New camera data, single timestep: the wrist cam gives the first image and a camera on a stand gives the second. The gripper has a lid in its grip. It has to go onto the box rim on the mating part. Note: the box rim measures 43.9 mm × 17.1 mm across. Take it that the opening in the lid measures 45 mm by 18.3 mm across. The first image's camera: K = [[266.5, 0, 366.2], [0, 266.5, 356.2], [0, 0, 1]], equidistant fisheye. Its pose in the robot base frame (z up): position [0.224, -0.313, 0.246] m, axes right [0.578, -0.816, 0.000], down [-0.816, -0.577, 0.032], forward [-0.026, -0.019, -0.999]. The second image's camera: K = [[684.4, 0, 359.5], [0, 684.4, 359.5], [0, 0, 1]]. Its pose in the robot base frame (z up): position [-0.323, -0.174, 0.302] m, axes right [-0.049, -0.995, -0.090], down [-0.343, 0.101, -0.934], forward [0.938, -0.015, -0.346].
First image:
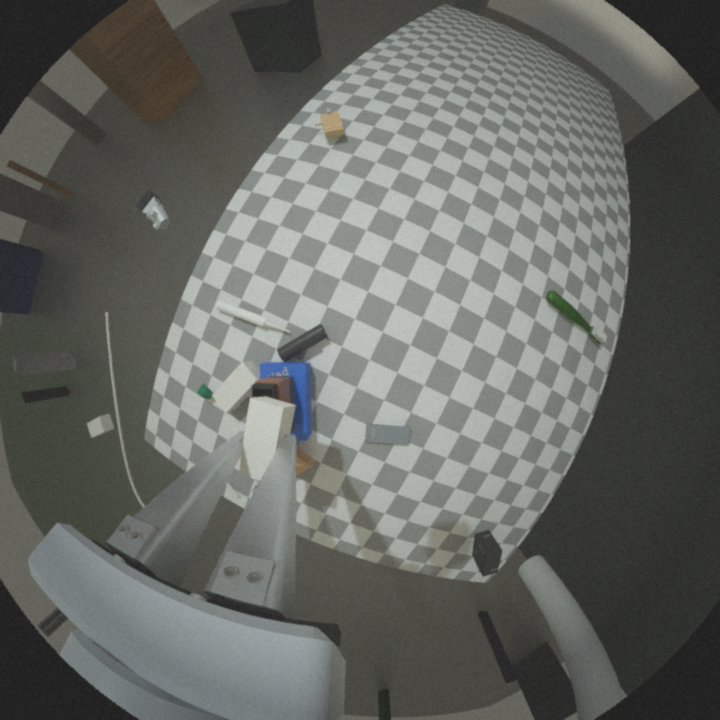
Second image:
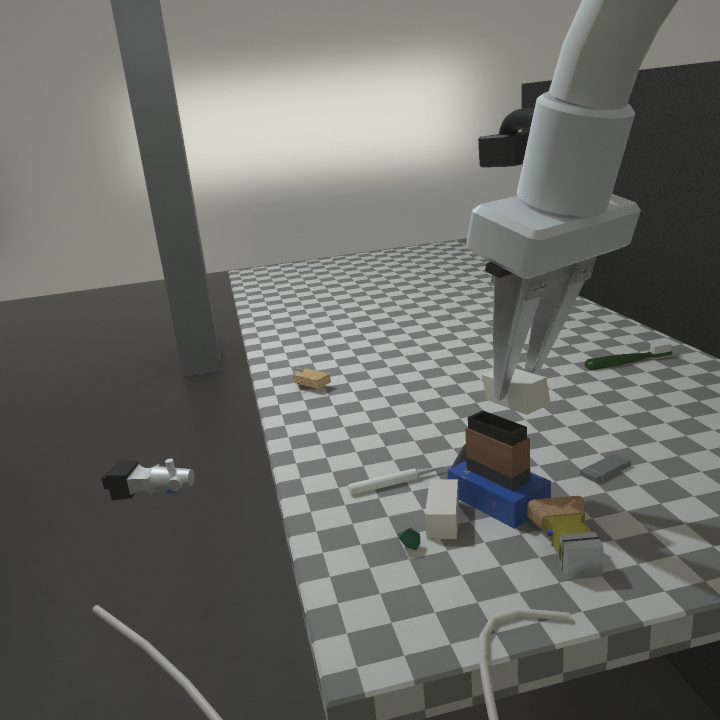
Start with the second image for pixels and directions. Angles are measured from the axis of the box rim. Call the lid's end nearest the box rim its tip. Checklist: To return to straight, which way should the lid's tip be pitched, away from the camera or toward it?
The tip should be pitched 2° away from the camera.
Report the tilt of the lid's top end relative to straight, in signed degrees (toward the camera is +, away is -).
-2°
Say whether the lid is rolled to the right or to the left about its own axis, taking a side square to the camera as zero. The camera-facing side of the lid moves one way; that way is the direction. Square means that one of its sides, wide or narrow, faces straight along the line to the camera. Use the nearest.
right
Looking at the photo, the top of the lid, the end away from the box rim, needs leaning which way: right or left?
right
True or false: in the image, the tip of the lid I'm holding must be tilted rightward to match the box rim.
False
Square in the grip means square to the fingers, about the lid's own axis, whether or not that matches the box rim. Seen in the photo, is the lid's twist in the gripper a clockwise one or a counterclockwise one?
It's a clockwise twist.
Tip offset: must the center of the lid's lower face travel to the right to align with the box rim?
no
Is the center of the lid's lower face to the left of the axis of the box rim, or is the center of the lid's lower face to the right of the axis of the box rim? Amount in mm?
right, 16 mm
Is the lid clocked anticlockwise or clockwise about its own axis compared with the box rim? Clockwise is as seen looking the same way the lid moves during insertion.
clockwise
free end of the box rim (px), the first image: (263, 415)
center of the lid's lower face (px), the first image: (273, 436)
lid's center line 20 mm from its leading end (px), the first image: (260, 441)
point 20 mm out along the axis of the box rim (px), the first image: (252, 422)
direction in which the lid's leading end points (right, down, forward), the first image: [0.08, 0.10, 0.99]
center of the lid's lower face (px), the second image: (517, 402)
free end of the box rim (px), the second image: (496, 421)
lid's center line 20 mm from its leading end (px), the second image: (513, 377)
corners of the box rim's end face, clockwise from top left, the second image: (467, 417), (482, 410), (526, 426), (511, 434)
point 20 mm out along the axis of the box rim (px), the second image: (496, 397)
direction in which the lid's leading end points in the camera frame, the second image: [0.23, 0.93, 0.28]
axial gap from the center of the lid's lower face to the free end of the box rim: 15 mm
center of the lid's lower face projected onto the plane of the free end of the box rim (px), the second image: (517, 420)
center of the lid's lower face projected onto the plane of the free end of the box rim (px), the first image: (280, 429)
